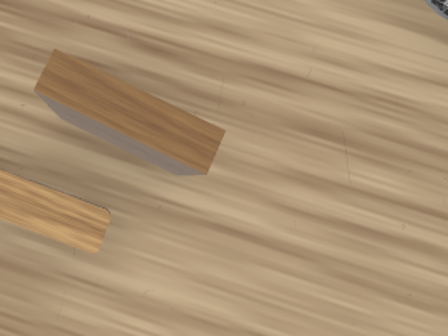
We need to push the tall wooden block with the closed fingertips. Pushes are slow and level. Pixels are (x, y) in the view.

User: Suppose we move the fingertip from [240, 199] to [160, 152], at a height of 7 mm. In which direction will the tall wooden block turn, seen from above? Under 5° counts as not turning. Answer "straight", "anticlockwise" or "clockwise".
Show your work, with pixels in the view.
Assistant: In the view, it goes mostly left.
The center of mass is at [126, 123]. Projected to the push's height, it's at [125, 131].
The push's line passes through the center of mass.
Pushing left, through the center of mass, slides it with almost no turn.
Answer: straight
